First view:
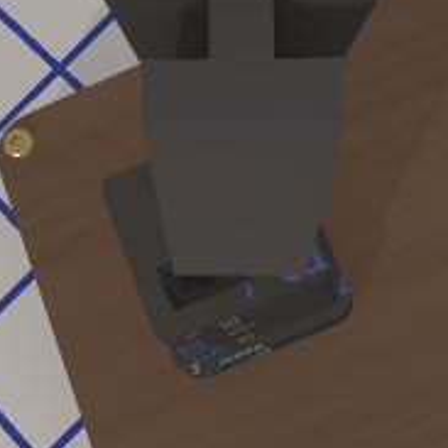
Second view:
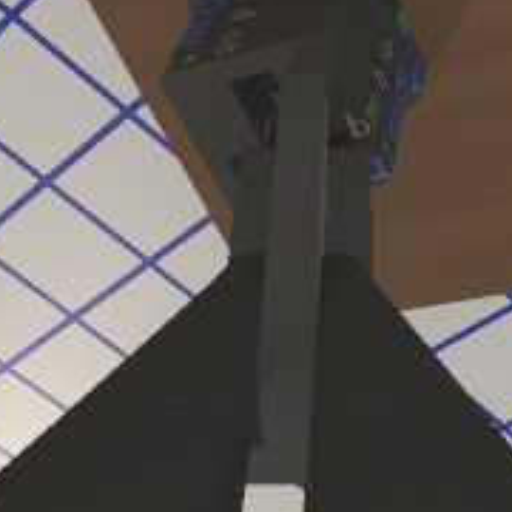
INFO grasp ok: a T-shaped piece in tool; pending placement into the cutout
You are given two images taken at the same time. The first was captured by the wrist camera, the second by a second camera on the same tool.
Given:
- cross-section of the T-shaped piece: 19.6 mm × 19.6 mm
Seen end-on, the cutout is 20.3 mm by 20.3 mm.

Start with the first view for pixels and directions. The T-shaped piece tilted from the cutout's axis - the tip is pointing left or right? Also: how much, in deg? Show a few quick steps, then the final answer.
Tip at x=239, y=212
50 mm back along its center line: x=241, y=71
If it were straight, that would be at x=169, y=91
The difference has a component of 70.7 px right
At about 9.17 px/mm, that's 70.7 / 9.17 = 7.7 mm
Its rear end leans asin(7.7 / 50) = 9° that way, so its tip points left
Answer: left, 9°

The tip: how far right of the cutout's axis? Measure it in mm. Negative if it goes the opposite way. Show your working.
Tip at x=239, y=212, cutout at x=210, y=226
Gap along the axis ≈ 1.5 mm
Pushed straight in, it lands at x=241, y=214
Its miss has a component of 30.7 px right
Scale that way ≈ 6.51 px/mm
Offset = 30.7 / 6.51 = 4.7 mm
Answer: +4.7

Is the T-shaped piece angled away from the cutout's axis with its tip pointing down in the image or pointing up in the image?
down

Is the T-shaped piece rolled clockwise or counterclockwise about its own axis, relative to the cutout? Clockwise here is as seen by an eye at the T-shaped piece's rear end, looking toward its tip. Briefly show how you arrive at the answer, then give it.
Across its tip, its midline runs from x=174, y=212 to x=305, y=211
Matched to the cutout, that would run from x=178, y=234 to x=300, y=189
So it's rolled about 21° clockwise
Answer: clockwise

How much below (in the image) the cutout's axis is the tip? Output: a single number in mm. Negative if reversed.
-1.6

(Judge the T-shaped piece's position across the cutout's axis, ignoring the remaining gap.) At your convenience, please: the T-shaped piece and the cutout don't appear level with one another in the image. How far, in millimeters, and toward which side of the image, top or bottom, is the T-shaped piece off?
Toward the top, 1.6 mm

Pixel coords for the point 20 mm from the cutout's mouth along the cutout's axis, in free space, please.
x=184, y=189

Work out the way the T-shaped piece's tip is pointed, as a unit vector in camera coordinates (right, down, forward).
[0.06, 0.31, 0.95]

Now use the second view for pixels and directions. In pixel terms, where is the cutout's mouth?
x=277, y=129

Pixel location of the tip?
x=305, y=130

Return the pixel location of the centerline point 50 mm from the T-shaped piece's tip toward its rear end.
x=292, y=367

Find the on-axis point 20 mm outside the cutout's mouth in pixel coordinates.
x=248, y=214

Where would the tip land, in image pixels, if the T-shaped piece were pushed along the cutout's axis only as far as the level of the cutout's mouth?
x=307, y=124

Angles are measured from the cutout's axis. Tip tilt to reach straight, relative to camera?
5° toward the camera.

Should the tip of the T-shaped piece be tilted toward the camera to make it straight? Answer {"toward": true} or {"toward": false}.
{"toward": true}
